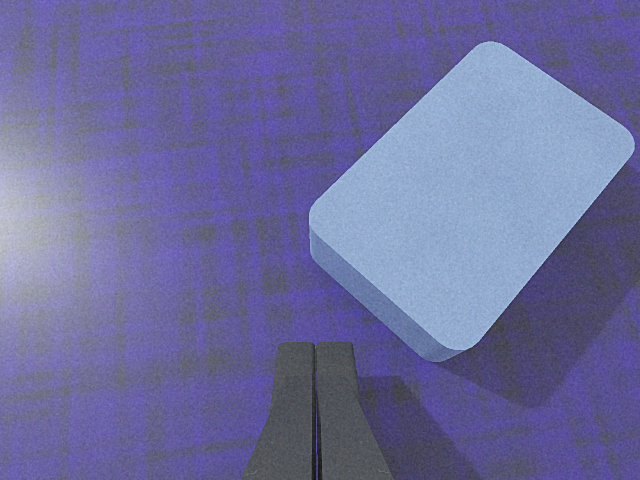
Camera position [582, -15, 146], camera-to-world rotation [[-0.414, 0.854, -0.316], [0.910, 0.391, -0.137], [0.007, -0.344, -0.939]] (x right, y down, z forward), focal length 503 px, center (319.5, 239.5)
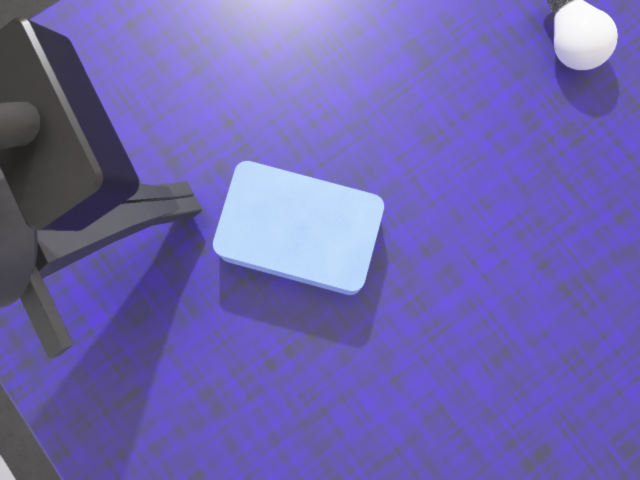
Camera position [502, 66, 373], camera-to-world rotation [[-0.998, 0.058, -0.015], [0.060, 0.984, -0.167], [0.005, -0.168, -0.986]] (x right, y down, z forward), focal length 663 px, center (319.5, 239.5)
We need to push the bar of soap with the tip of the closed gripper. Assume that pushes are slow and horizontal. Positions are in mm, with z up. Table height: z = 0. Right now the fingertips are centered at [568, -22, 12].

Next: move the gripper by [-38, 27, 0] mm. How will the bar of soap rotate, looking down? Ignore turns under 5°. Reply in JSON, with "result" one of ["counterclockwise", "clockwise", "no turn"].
{"result": "counterclockwise"}
